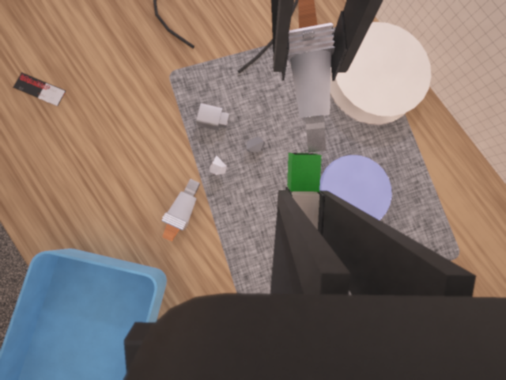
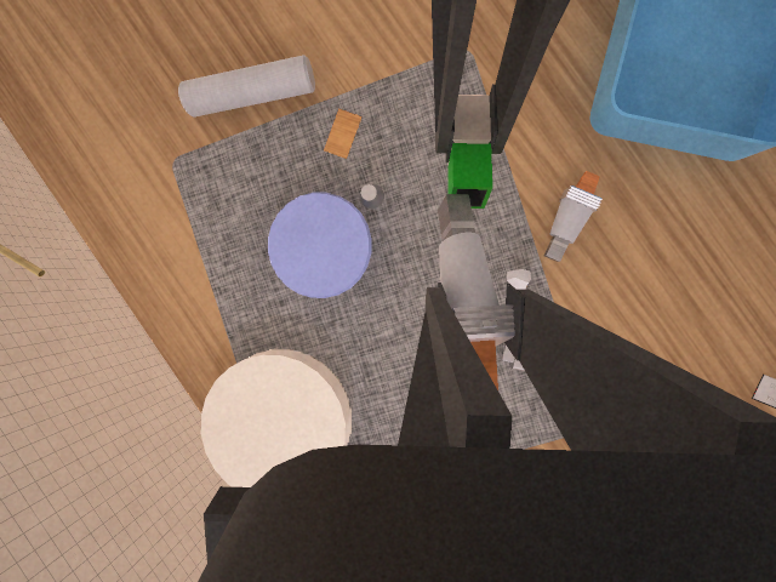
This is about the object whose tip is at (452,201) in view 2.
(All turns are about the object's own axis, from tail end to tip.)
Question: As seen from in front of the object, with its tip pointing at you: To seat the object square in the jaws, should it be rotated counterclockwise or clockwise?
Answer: Clockwise
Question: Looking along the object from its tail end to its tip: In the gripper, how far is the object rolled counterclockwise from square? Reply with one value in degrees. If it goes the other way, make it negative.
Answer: -11
